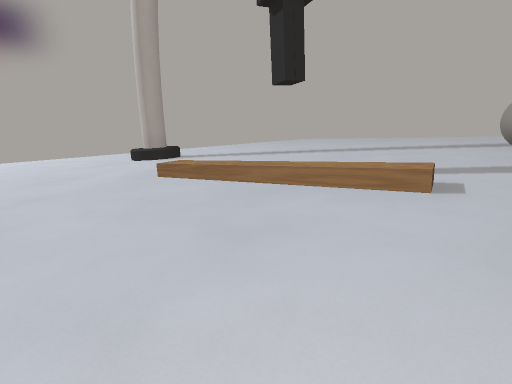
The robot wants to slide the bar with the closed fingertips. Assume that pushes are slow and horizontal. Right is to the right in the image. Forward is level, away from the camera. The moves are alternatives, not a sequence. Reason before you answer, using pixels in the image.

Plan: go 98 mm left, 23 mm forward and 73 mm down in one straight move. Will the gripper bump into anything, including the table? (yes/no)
Path of the gripper's tip: (288, 83) to (189, 170)
Height above the table: 79 mm to 6 mm
After 112 mm, a finger hits the bar at (186, 162).
Answer: yes

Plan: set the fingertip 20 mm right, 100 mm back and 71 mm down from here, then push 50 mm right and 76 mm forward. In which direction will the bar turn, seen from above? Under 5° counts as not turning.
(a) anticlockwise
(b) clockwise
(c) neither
Center of mass: (265, 171)
Path: (347, 184) to (379, 164)
Looking along the push, its line passes 80 mm right of the center of mass.
Pushing on the right turns it counterclockwise.
Answer: a

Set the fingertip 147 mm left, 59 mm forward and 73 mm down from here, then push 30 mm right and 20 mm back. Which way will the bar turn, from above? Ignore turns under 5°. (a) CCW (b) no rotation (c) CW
Center of mass: (265, 171)
Path: (152, 168) to (174, 169)
The line of the push goes through the center of mass.
That leaves almost no lever to turn it.
Answer: b

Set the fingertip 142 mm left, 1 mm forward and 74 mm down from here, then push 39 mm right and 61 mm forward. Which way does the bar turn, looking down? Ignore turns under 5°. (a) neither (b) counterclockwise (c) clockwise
Center of mass: (265, 171)
Path: (136, 177) to (192, 167)
Looking along the push, its line passes 112 mm left of the center of mass.
Pushing on the left turns it clockwise.
Answer: c

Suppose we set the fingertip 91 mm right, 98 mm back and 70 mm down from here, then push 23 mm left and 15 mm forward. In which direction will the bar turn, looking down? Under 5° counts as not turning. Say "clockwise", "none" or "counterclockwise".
Center of mass: (265, 171)
Path: (469, 175) to (414, 173)
The line of the push goes through the center of mass.
That leaves almost no lever to turn it.
Answer: none

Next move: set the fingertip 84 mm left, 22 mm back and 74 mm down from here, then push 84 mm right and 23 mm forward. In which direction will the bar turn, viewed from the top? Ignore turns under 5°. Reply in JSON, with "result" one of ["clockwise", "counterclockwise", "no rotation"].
Center of mass: (265, 171)
Path: (193, 177) to (290, 168)
Looking along the push, its line passes 16 mm left of the center of mass.
Pushing on the left turns it clockwise.
Answer: {"result": "clockwise"}

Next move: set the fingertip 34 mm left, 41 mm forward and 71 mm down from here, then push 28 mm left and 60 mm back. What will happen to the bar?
Center of mass: (265, 171)
Path: (253, 163) to (221, 172)
Looking along the push, its line passes 35 mm right of the center of mass.
Pushing on the right turns it counterclockwise.
Answer: It slides, and turns counterclockwise by about 20° (seen from above).

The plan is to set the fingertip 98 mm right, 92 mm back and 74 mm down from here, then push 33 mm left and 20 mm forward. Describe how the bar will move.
Center of mass: (265, 171)
Path: (475, 179) to (403, 177)
Looking along the push, its line passes 4 mm right of the center of mass.
That leaves almost no lever to turn it.
Answer: It slides along with almost no turn.
